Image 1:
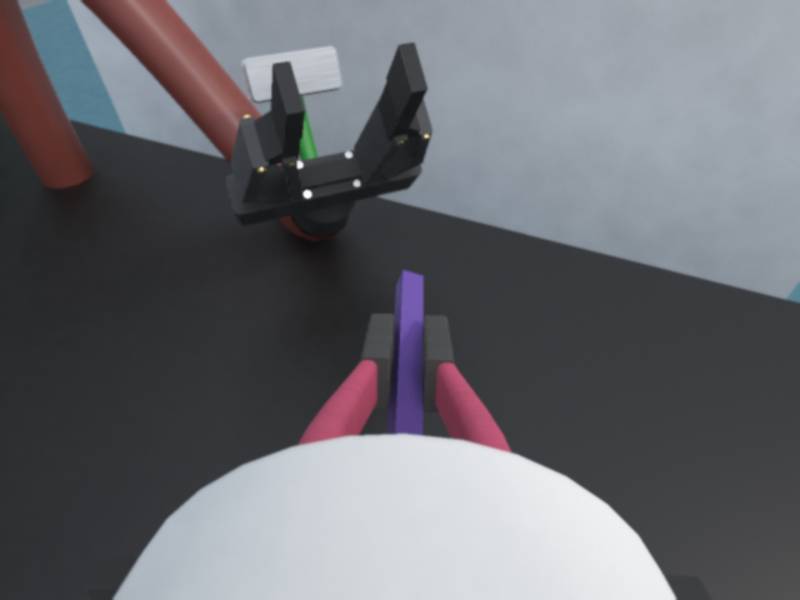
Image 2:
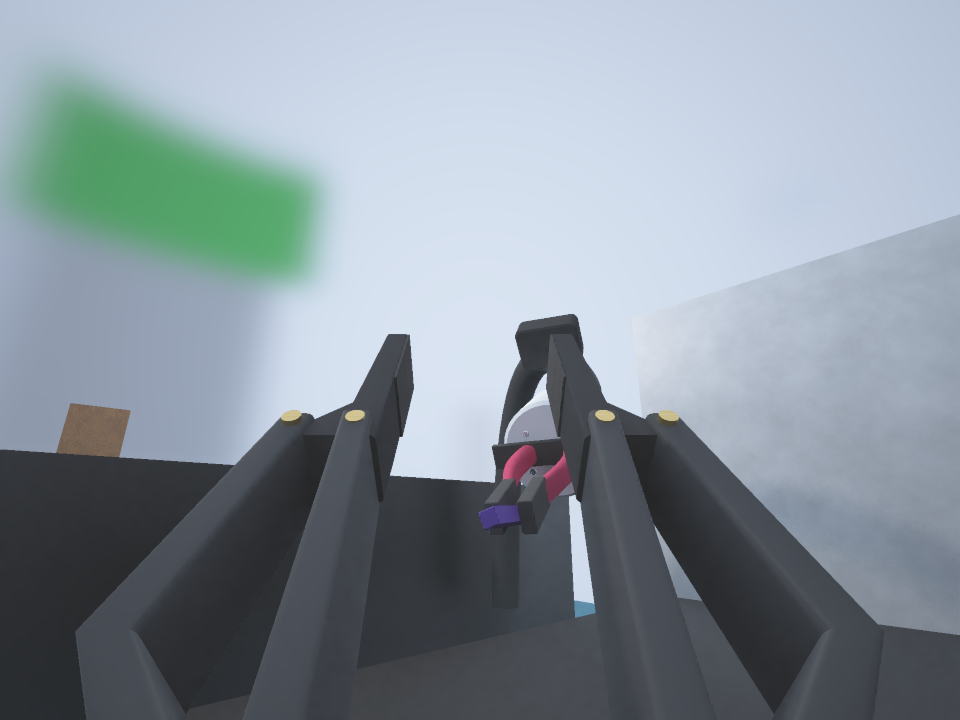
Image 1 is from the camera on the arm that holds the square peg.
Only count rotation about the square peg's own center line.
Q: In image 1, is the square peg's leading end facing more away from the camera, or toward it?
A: Away
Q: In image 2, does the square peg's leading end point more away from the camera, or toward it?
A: Toward
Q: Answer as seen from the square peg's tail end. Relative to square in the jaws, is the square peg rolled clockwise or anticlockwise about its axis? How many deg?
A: 19° clockwise
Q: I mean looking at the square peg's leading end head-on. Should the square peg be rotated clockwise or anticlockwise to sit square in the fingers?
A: Clockwise
